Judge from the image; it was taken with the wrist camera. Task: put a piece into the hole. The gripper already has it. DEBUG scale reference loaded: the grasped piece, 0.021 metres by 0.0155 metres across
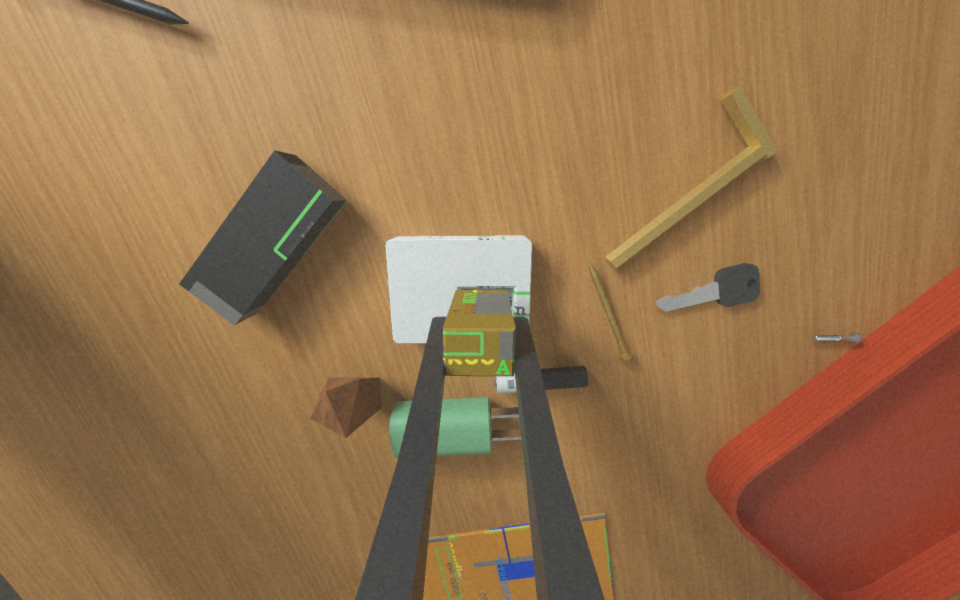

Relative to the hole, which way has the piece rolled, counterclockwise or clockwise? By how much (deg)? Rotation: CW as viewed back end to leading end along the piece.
0 deg

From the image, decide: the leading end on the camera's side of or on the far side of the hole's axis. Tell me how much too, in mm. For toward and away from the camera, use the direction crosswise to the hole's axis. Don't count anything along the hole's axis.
3.5 mm to the camera's side

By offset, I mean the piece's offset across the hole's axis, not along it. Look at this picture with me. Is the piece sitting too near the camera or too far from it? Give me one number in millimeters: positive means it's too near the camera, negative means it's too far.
+3.5 mm

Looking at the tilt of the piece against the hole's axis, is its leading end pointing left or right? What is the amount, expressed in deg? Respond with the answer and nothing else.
1 deg right

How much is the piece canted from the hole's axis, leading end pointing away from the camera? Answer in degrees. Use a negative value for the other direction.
0
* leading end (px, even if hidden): [481, 307]
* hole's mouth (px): [487, 308]
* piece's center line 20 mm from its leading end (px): [480, 324]
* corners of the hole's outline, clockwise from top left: [460, 289], [514, 288], [513, 327], [461, 328]
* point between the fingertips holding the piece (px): [480, 321]
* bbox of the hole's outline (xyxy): [460, 288, 514, 328]
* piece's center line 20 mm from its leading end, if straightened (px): [481, 324]
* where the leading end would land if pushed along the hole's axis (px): [481, 301]
